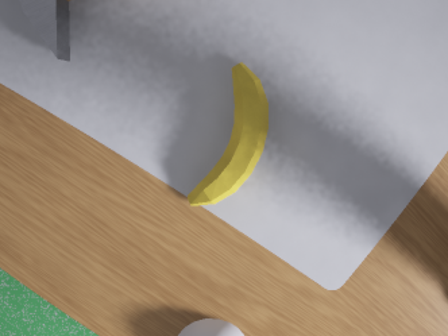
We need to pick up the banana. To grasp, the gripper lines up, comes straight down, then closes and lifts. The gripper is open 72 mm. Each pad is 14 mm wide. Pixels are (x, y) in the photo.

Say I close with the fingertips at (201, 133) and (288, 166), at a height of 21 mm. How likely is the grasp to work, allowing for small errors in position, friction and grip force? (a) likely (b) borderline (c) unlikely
b
